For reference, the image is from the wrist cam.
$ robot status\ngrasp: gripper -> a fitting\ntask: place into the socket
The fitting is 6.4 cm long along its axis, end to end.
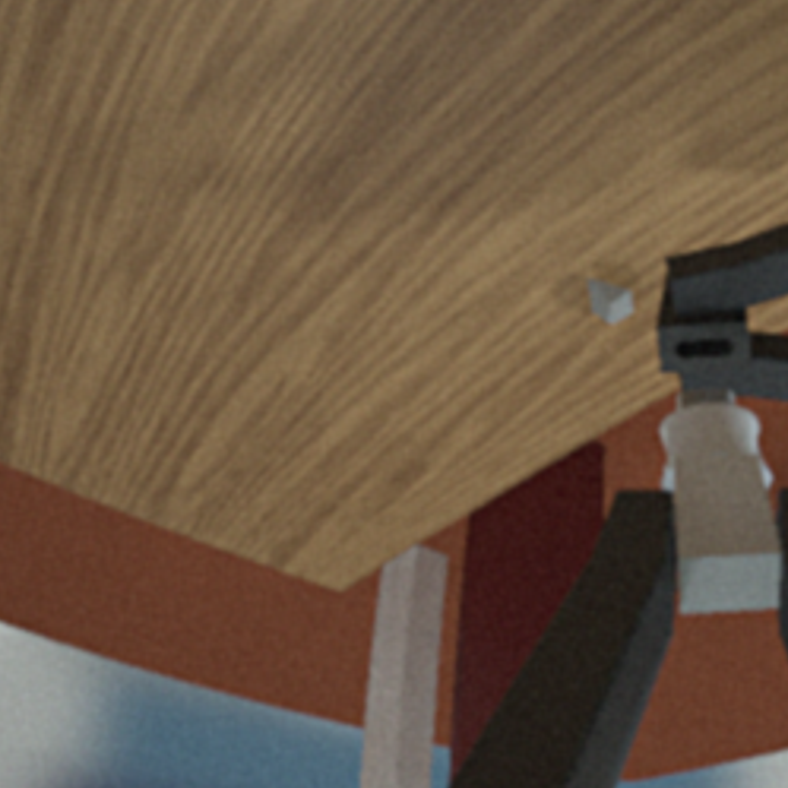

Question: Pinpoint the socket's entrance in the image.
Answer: x=703, y=348
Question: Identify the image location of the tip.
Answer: x=704, y=395
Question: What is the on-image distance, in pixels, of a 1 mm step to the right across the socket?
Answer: 4.3
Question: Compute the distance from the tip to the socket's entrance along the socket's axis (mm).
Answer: 11.0 mm
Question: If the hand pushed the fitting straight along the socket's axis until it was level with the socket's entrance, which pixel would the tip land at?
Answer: x=705, y=373
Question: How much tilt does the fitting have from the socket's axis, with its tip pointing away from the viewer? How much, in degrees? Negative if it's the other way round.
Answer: 0
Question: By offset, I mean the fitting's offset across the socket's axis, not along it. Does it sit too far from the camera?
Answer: Yes.
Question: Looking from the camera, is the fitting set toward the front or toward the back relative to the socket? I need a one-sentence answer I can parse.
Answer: It is set toward the back.
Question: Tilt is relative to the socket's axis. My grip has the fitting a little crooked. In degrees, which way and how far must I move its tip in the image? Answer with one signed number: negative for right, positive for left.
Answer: -5°
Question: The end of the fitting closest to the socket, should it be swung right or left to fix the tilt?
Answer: It should be swung right.
